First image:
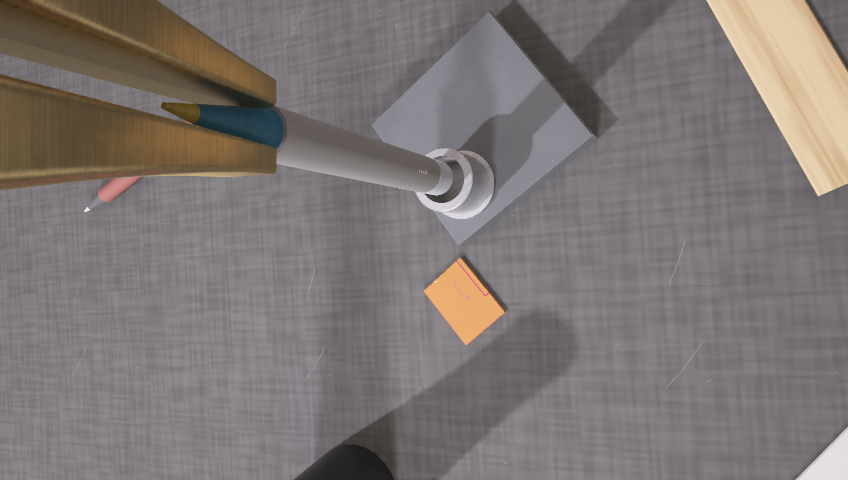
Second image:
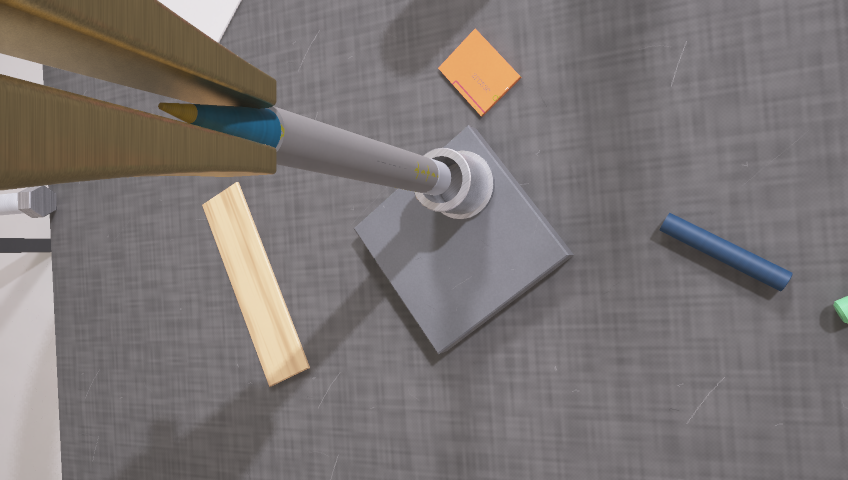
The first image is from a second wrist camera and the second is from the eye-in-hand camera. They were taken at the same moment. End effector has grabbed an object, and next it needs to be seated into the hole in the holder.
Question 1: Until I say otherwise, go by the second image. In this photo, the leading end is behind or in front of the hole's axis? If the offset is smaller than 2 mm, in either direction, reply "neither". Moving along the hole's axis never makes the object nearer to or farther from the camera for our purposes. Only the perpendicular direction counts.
neither
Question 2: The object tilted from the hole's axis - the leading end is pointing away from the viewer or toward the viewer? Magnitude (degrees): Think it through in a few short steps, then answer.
If it were straight, the object would be seen about 24° from end-on
It's seen about 24° from end-on
Its rear end leans 24 - 24 = 0°
Final answer: 0°
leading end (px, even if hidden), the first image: (437,178)
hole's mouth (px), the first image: (442,179)
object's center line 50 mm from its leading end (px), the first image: (378,162)
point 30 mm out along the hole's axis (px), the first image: (410,171)
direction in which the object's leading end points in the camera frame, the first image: [0.41, 0.00, 0.91]
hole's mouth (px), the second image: (440,179)
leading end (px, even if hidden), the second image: (436,178)
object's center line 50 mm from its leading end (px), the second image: (376,162)
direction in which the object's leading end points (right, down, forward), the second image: [0.41, 0.00, 0.91]
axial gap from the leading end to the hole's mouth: 4.3 mm
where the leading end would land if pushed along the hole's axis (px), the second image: (440,179)
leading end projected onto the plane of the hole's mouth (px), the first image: (441,179)
